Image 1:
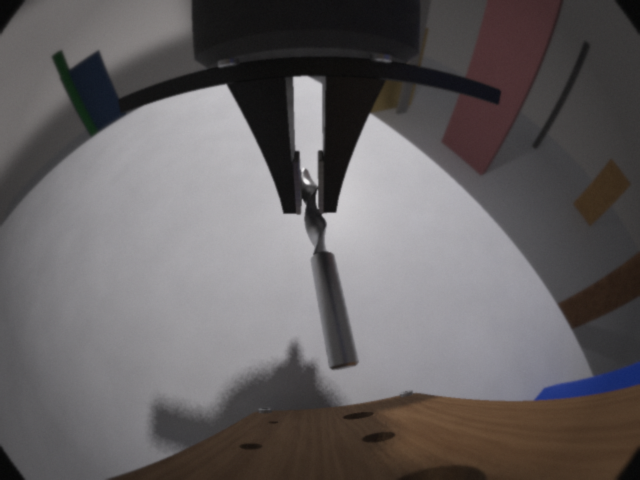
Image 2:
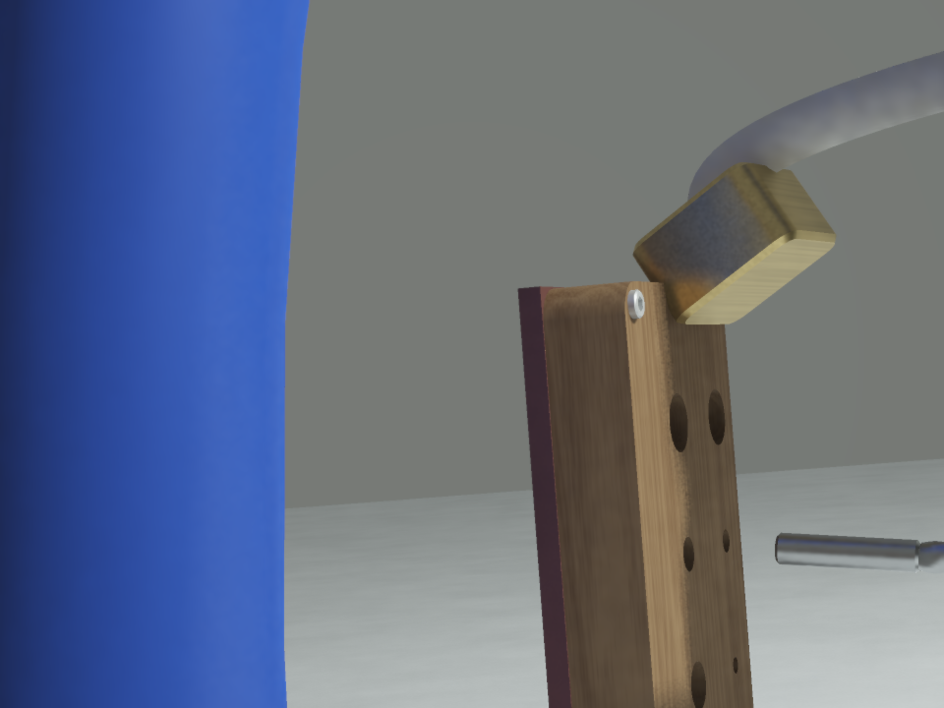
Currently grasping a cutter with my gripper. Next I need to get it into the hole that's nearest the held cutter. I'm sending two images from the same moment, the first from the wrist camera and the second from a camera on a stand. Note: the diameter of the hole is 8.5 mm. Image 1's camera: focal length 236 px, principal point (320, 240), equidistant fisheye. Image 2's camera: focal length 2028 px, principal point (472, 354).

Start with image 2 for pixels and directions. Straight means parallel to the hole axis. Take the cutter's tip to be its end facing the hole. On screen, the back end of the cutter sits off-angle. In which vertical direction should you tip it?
Up
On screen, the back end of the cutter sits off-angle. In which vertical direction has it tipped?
Down
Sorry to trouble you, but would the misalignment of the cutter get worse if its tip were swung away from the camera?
No
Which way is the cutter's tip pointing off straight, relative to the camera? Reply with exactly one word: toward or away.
toward
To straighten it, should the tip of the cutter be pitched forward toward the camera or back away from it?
The tip should be pitched back away from the camera.
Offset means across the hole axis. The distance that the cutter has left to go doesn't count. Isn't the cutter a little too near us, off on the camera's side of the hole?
No
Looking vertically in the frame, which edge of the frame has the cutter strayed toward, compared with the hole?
The top edge
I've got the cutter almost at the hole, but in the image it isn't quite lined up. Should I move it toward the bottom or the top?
bottom
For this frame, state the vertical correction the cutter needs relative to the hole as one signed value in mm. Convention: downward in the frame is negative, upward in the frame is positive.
-0.6 mm
